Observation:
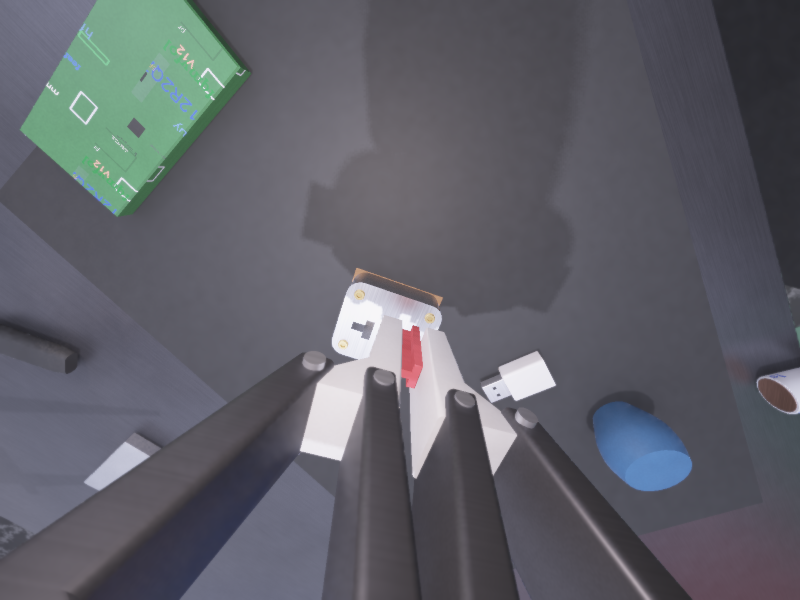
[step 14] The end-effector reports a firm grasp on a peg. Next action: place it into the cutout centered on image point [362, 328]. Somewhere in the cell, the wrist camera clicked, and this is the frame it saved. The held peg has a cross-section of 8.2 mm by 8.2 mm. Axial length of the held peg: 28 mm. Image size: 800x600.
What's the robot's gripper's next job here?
Turn the peg 2.3 degrees clockwise, as seen from its back end. Shift the peg 18.4 mm to the left and 8.2 mm further from the camera. Then slide it straight in.
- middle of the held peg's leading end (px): (406, 332)
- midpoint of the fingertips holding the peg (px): (406, 347)
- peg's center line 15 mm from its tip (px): (405, 352)
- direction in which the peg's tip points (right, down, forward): [0.02, -0.32, 0.95]
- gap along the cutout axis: 13.4 mm
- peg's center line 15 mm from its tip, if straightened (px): (406, 353)
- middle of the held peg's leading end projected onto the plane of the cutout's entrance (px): (405, 318)
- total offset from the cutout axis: 20.1 mm
